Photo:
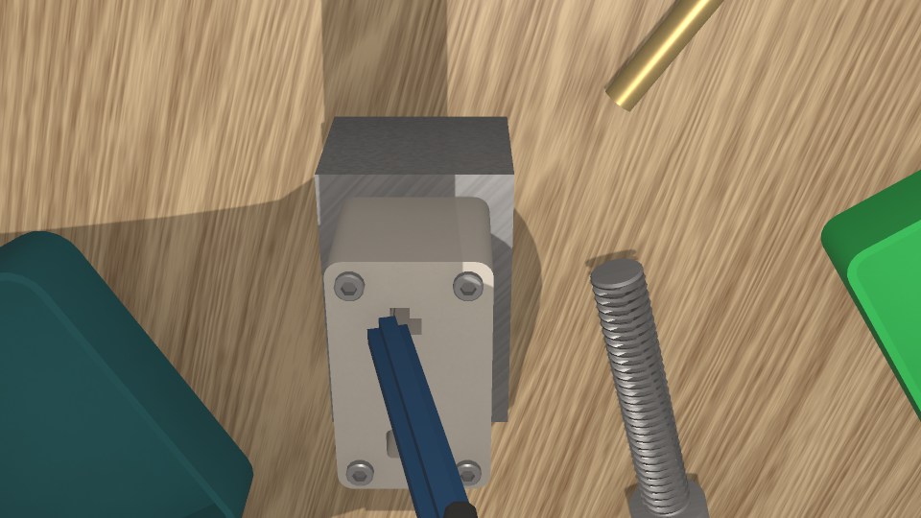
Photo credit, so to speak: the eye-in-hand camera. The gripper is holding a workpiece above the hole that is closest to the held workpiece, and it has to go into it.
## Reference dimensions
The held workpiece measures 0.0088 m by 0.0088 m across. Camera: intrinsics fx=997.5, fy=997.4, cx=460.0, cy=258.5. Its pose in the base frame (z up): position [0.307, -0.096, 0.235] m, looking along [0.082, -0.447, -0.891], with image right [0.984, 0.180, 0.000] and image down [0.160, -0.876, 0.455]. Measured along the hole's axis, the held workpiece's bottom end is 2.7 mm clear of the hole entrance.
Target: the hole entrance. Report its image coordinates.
(400, 326)

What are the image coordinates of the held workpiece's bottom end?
(387, 332)

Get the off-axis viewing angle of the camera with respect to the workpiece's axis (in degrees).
35.7°

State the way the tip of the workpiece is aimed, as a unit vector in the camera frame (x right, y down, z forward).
[-0.24, -0.50, 0.84]

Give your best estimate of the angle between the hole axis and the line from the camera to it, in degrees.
31.1°

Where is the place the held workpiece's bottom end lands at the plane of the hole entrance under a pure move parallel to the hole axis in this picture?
(387, 326)

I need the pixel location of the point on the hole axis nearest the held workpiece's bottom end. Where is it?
(399, 333)

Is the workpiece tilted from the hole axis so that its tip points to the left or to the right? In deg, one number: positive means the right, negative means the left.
-14.0

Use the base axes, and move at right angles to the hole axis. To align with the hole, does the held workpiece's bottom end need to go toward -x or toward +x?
+x

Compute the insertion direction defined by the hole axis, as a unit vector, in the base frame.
[0.00, 0.00, -1.00]

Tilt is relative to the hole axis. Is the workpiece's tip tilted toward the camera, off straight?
Yes.

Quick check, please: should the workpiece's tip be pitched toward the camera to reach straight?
No

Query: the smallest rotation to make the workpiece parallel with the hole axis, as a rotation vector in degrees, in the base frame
[-1, -14, 0]

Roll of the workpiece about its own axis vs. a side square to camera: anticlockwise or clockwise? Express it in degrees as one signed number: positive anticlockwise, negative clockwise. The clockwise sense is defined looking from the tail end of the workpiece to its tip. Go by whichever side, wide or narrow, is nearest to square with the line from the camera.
-12.6

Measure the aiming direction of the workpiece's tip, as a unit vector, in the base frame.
[-0.24, 0.02, -0.97]
